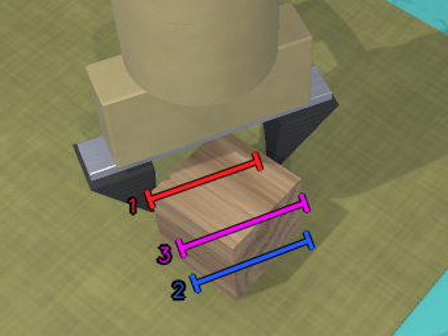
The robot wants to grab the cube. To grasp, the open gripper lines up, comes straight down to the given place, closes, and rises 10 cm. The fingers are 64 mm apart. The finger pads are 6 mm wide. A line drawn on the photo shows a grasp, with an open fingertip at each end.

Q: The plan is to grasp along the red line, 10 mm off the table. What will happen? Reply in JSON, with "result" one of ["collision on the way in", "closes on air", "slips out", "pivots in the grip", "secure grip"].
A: {"result": "slips out"}
